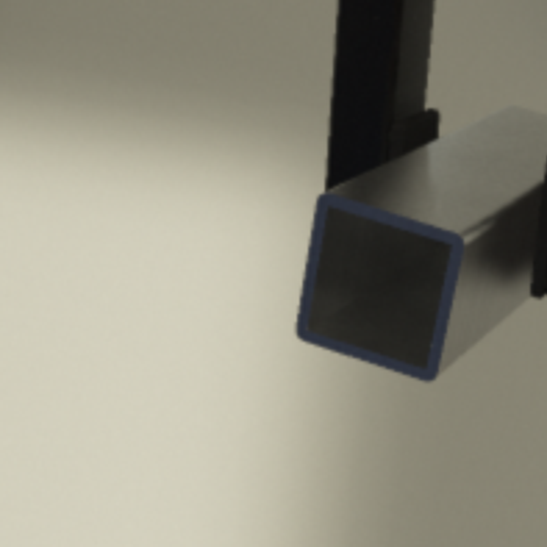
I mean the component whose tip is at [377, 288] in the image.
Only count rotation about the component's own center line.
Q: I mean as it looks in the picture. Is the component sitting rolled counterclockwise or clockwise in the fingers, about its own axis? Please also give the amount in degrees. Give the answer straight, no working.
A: 6° clockwise
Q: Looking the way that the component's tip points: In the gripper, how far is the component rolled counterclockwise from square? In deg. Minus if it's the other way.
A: +6
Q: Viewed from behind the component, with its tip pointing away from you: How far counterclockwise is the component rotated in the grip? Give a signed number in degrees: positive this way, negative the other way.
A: +6
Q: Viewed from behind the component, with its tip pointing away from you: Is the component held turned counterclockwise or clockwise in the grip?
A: Counterclockwise
